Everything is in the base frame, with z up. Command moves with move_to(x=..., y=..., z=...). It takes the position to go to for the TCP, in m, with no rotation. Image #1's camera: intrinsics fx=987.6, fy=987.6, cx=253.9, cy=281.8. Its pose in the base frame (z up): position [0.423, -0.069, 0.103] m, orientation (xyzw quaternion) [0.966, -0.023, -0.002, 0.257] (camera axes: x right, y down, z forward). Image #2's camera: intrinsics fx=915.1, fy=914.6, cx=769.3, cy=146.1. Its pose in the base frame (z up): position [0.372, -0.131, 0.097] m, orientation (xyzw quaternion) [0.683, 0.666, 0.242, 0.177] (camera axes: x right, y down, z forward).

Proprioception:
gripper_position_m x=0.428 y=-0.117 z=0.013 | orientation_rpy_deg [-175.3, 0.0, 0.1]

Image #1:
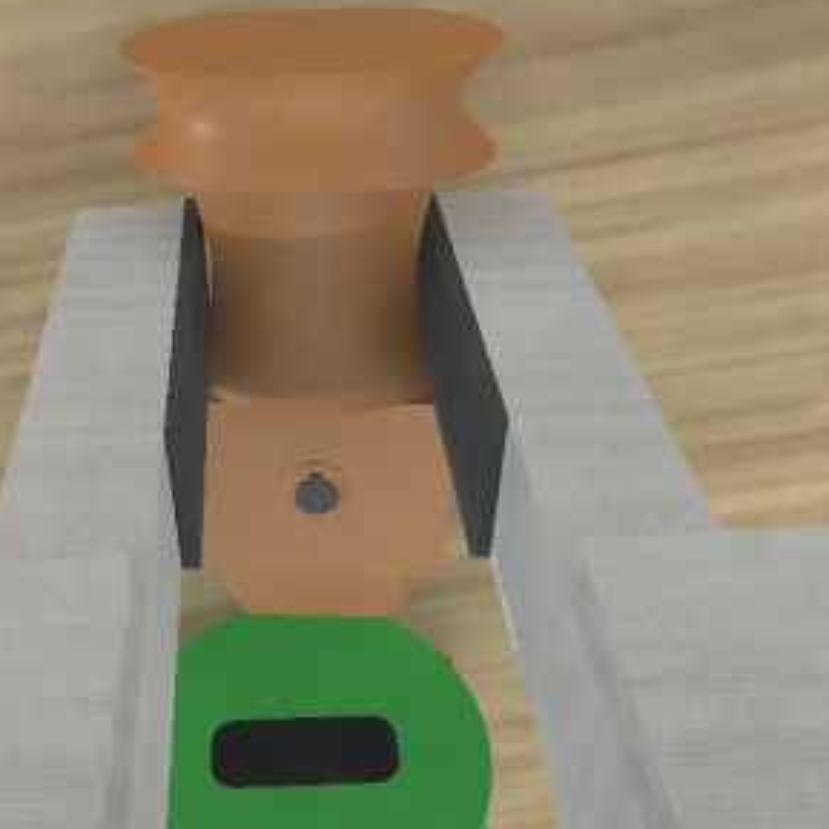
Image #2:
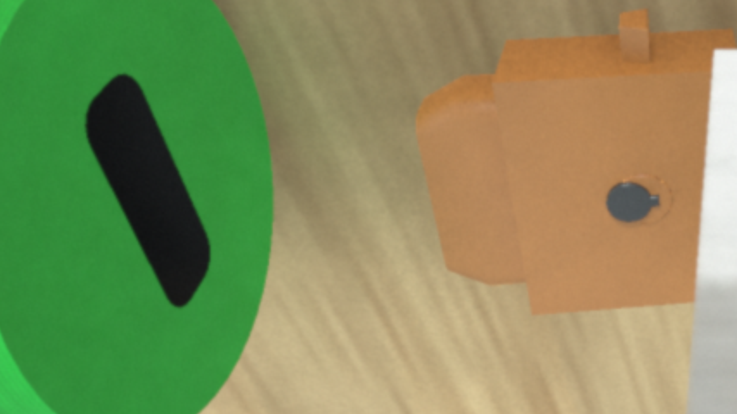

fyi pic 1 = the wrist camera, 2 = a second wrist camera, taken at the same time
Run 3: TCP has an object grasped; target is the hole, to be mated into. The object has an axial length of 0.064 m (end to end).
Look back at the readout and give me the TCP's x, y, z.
x=0.428 y=-0.117 z=0.013
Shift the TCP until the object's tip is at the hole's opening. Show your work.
Now at x=0.428 y=-0.117 z=0.013
Move by x=-0.002 y=-0.025 z=0.002
x: 0.428 - 0.002 = 0.426
y: -0.117 - 0.025 = -0.142
z: 0.013 + 0.002 = 0.015
Answer: move_to(x=0.426, y=-0.142, z=0.015)
